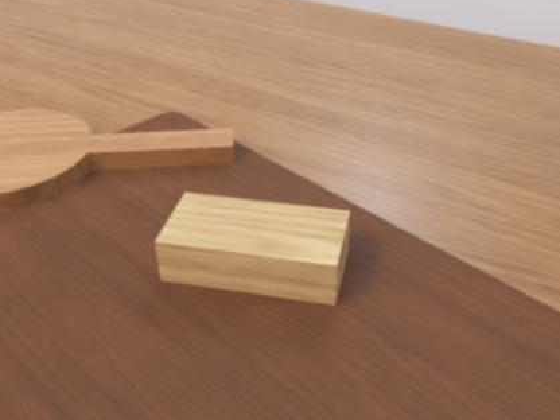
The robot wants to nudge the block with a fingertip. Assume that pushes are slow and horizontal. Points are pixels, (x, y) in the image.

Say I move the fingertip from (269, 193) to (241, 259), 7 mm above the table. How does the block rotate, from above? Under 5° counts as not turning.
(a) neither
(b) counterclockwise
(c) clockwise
b
